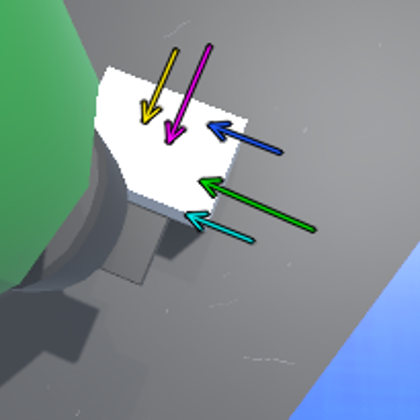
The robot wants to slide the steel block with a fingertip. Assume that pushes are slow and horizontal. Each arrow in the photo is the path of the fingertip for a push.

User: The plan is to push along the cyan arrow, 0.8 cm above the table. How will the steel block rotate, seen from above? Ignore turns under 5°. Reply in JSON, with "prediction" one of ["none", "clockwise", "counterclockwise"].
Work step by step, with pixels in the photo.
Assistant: The push goes from (252, 241) to (188, 215).
In the photo, it goes mostly left.
The center of mass is at (159, 154). Projected to the push's height, it's at (162, 161).
The push's line passes below the center of mass.
Pushing left, below the center of mass, turns it clockwise.
Answer: {"prediction": "clockwise"}
